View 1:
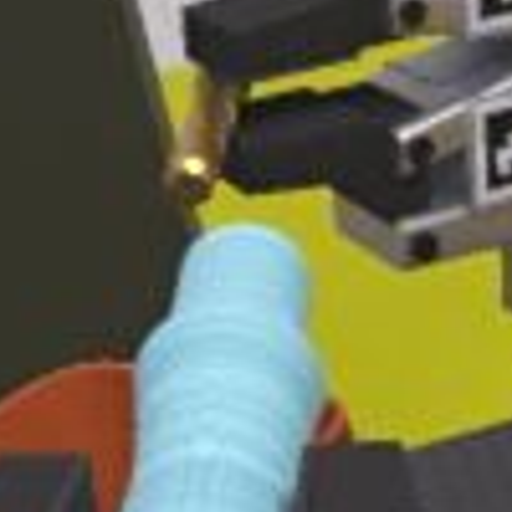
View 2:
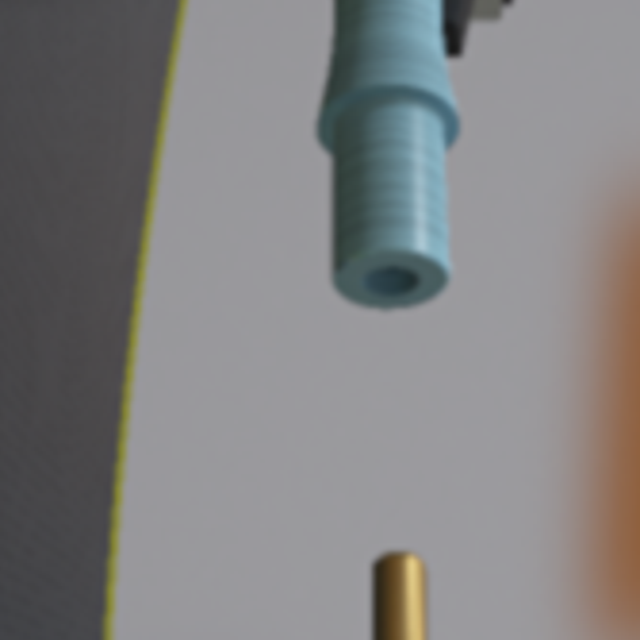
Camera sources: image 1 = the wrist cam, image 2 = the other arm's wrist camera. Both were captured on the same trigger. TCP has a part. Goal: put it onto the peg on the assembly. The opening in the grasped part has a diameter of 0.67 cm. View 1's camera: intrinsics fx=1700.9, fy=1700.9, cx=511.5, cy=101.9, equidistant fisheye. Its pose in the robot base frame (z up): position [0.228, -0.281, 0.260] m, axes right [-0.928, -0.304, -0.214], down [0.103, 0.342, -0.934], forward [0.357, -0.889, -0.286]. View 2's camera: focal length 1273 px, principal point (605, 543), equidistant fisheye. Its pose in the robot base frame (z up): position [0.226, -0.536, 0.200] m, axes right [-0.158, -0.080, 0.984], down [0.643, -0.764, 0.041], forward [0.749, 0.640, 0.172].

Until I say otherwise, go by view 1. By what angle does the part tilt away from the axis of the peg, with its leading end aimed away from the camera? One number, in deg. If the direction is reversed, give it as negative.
-2

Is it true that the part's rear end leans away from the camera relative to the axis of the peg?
yes

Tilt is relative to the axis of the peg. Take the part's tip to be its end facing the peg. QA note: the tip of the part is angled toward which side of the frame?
Left

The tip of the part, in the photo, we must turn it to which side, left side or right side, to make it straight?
right

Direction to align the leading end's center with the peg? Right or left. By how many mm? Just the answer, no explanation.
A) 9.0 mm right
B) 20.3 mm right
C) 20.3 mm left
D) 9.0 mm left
D

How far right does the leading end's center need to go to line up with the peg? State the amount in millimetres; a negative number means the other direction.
-9.0

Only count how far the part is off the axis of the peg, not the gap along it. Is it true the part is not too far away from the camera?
Yes
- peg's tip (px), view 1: (188, 186)
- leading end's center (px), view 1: (245, 281)
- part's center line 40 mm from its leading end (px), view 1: (213, 499)
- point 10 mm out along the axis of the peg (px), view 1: (177, 217)
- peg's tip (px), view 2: (398, 556)
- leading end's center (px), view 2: (391, 281)
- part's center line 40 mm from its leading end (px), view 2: (386, 19)
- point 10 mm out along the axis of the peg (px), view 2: (398, 473)
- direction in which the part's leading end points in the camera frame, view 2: [0.10, 0.95, -0.31]
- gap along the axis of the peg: 29.5 mm
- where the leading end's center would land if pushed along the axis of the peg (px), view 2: (387, 527)
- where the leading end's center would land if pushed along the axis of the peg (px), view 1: (267, 179)

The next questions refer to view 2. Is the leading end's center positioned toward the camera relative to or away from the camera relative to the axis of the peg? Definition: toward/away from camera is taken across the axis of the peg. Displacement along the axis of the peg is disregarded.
toward
